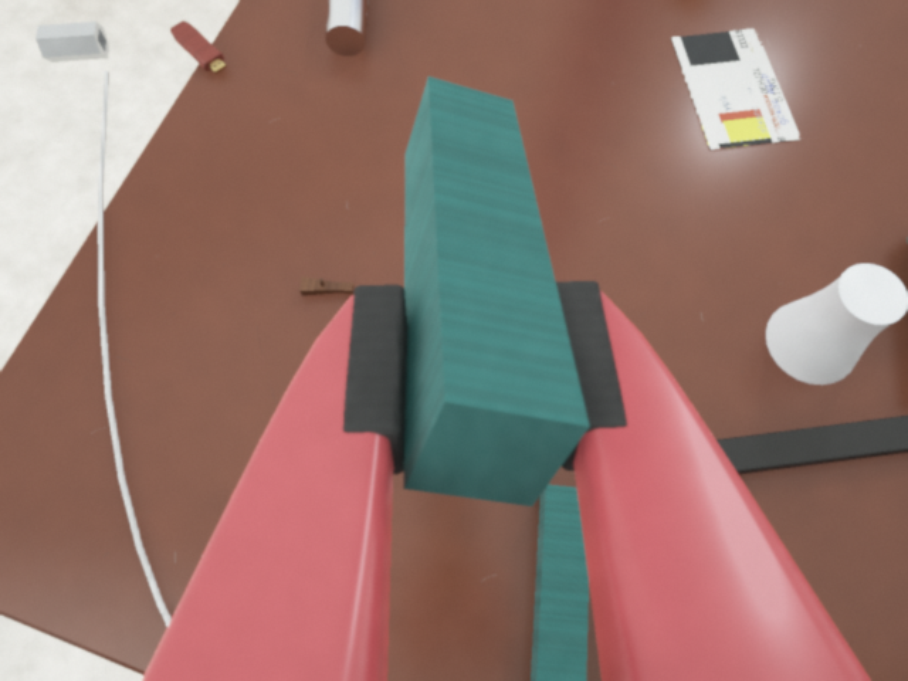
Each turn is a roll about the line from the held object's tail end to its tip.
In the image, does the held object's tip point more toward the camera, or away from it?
away

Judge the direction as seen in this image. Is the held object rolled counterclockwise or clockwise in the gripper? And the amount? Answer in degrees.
18° clockwise
